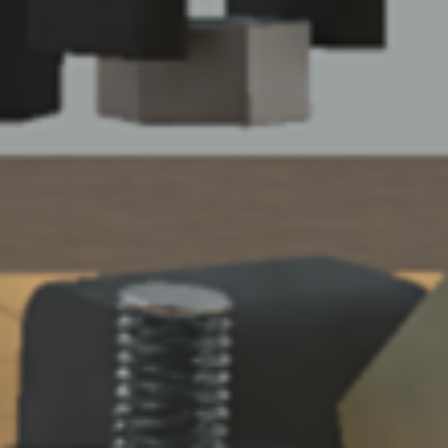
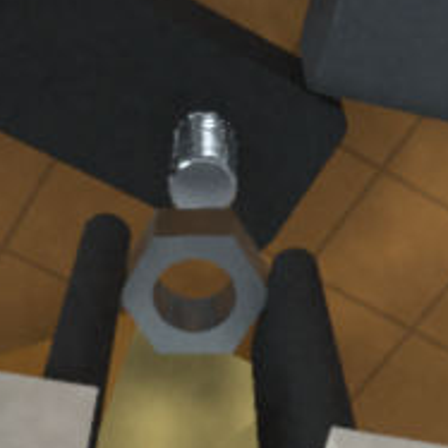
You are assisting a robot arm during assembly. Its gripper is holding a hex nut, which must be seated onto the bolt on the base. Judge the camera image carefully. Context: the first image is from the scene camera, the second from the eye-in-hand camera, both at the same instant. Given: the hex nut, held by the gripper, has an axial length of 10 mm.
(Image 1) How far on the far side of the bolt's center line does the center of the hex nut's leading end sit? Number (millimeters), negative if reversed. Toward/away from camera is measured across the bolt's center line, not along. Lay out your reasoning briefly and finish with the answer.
Image 1: leading end at (202, 118), bolt at (175, 295)
Image 2: leading end at (195, 263), bolt at (202, 189)
Let g be the gap along the axis, d the offset away from image 1's camera, and s the offset to the right in image 1
s ≈ 2.0 mm
In image 1 it looks 18.5 mm out along the axis: 0.98 g + 0.21 d = 18.5
In image 2 it looks -0.4 mm across the axis (right is positive): 0.79 d + 0.62 s = -0.4
Solving: g = 19.3 mm, d = -2.1 mm
=> -2.1
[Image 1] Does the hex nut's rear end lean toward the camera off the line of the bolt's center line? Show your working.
If it were straight, the hex nut would be seen about 81° from end-on
It's seen about 85° from end-on
Its rear end leans 85 - 81 = 4° away from the camera, so its leading end points toward the camera
=> no
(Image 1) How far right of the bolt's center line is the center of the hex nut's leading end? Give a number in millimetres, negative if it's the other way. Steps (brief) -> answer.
Leading end at (202, 118), bolt at (175, 295)
Gap along the axis ≈ 19.4 mm
Pushed straight on, it lands at (193, 301)
Its miss has a component of 19.2 px right
Scale that way ≈ 9.65 px/mm
Offset = 19.2 / 9.65 = 2.0 mm
=> 2.0
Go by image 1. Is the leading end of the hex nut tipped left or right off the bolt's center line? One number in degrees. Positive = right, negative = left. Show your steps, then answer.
Leading end at (202, 118)
10 mm back along its center line: (201, 23)
If it were straight, that would be at (206, 24)
The difference has a component of 5.5 px left
At about 9.72 px/mm, that's 5.5 / 9.72 = 0.6 mm
Its rear end leans asin(0.6 / 10) = 3° that way, so its leading end points right
=> 3
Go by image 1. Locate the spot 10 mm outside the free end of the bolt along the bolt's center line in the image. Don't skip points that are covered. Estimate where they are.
(179, 201)
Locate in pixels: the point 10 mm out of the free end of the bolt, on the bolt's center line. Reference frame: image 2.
(200, 218)
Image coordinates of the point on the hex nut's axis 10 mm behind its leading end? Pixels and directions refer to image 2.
(194, 295)
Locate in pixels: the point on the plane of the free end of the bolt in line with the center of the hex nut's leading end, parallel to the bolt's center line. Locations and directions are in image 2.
(198, 203)
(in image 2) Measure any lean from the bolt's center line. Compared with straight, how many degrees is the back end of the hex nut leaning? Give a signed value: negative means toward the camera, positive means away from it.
-5°
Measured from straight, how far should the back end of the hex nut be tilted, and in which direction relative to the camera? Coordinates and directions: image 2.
5°, away from the camera
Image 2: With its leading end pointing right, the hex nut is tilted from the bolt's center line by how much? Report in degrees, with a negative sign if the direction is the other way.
-1
